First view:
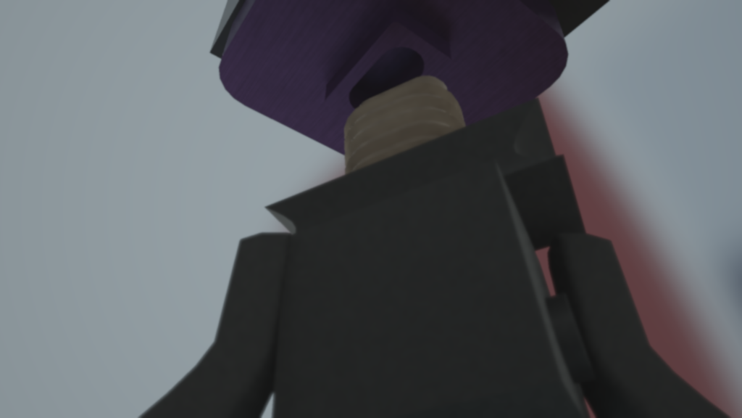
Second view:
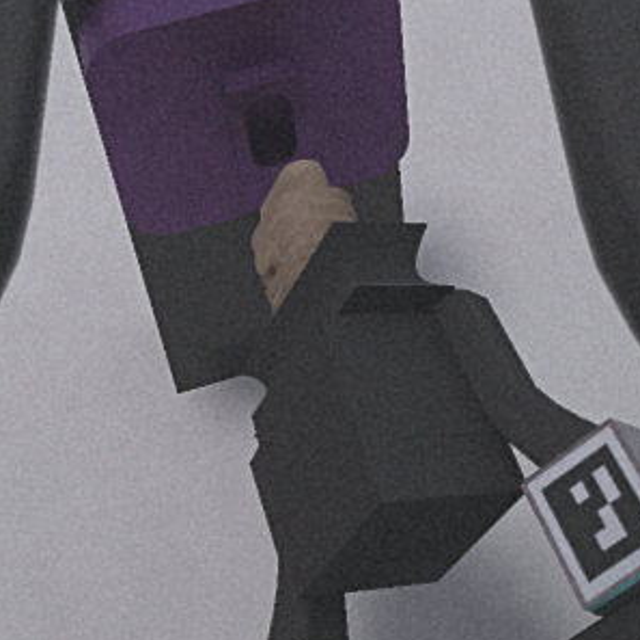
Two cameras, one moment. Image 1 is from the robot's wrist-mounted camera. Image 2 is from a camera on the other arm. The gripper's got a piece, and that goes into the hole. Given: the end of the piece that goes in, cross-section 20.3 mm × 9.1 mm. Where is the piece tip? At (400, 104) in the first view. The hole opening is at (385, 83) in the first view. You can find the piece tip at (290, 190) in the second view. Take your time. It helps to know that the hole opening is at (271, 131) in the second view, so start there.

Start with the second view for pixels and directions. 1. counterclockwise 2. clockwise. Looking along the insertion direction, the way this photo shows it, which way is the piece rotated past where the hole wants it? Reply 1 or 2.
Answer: 2
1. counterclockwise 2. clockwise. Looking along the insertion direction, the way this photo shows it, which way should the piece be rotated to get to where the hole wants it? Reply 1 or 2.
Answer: 1
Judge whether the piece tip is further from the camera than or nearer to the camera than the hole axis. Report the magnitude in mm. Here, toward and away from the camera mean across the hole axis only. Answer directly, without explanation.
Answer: further, 5.3 mm
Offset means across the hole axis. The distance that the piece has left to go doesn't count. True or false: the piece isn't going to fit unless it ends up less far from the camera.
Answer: True
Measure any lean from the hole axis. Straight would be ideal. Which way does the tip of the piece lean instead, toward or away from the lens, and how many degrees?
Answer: Toward the lens, 6°
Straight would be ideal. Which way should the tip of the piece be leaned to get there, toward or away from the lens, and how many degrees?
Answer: Away from the lens, 6°
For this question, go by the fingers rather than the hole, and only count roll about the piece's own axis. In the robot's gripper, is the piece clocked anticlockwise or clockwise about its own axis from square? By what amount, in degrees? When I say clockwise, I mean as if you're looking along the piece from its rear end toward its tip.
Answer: anticlockwise, 25°
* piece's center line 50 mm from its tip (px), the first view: (429, 320)
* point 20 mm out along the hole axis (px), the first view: (384, 147)
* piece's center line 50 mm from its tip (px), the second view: (374, 436)
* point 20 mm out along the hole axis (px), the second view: (297, 203)
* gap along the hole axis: 11.8 mm
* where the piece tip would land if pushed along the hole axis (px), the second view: (274, 148)
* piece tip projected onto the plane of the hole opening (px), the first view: (399, 67)
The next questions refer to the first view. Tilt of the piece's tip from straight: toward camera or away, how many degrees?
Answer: Away, 5°
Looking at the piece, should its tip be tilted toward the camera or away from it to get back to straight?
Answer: toward
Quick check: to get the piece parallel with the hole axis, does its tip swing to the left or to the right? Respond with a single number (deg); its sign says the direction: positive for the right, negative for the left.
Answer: +4
